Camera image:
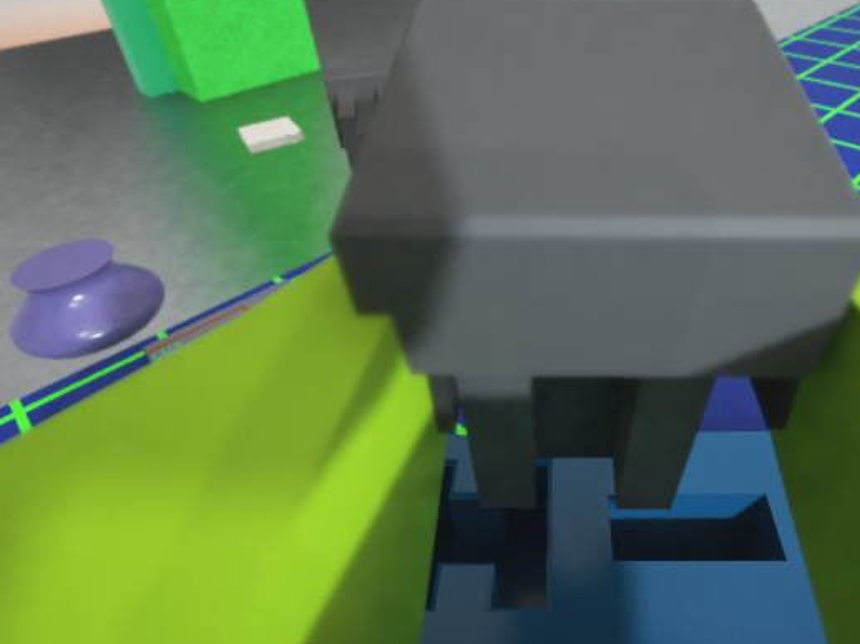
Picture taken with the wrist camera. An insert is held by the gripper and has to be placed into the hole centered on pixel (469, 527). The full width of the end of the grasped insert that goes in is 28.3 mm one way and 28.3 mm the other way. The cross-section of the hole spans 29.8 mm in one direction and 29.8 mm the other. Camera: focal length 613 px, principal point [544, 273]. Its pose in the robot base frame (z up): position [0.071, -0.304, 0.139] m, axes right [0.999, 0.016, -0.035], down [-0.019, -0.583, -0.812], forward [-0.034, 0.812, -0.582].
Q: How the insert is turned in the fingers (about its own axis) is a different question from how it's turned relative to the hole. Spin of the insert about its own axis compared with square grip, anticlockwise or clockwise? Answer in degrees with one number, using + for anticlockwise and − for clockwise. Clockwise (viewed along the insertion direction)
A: 0
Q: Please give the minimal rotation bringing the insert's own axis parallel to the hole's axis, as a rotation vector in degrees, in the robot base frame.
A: [-11, -2, 0]
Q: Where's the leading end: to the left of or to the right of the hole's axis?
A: right
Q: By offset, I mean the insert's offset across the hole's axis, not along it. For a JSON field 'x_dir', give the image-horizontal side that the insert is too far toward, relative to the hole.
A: right
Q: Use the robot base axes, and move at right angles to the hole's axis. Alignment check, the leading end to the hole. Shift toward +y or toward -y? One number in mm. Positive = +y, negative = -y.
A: -0.5
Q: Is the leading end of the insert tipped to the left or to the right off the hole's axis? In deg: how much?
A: 0°
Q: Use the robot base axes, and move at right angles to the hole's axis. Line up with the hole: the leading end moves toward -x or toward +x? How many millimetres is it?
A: -x, 20.2 mm
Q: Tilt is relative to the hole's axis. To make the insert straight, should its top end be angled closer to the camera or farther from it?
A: It should be angled farther from the camera.
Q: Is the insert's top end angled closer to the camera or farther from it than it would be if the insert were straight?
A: It's angled closer to the camera.
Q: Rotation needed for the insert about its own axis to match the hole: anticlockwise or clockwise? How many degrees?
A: 0°
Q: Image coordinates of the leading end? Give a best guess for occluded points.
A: [573, 426]
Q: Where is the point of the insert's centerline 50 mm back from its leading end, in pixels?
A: [587, 189]
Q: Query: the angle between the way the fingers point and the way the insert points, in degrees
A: 79°
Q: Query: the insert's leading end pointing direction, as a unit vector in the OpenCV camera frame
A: [0.00, 0.69, 0.72]
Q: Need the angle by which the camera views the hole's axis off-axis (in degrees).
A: 33°
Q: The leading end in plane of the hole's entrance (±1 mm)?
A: no
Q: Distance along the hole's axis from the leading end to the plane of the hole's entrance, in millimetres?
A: 28.1 mm
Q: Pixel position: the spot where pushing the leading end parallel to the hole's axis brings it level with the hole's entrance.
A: [574, 524]
